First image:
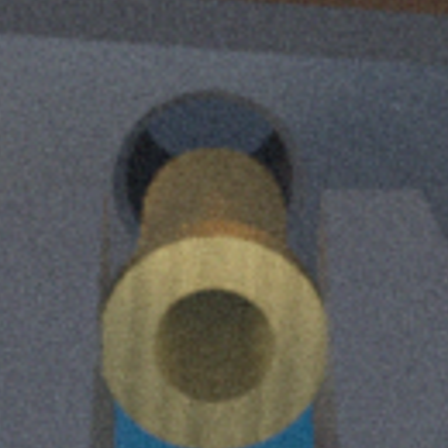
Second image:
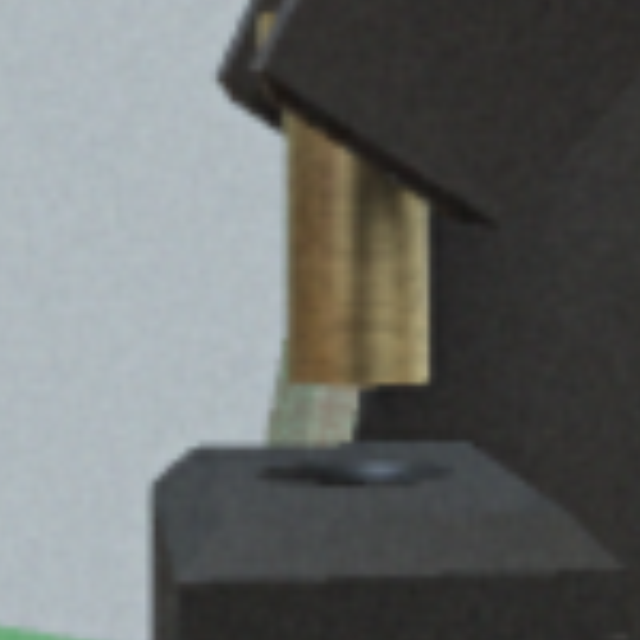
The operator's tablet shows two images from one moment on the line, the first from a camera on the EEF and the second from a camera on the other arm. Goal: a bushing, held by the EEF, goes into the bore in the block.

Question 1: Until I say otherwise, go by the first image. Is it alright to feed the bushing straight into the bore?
Yes. It's lined up and straight, so slide it straight in.
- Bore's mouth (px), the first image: [209, 184]
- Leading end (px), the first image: [213, 215]
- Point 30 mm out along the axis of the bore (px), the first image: [207, 426]
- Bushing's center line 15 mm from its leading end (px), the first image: [214, 326]
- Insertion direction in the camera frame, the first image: [0.00, -0.30, 0.95]
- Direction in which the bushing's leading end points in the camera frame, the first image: [0.00, -0.30, 0.95]
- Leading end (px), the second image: [357, 380]
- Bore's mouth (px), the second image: [353, 473]
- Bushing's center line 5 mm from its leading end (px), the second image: [356, 272]
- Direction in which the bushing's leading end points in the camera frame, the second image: [0.01, 0.99, -0.11]
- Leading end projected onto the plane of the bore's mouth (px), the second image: [358, 472]
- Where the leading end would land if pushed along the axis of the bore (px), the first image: [213, 189]

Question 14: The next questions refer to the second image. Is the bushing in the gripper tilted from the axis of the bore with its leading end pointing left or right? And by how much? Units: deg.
0°

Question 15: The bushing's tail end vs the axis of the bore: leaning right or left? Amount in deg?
0°
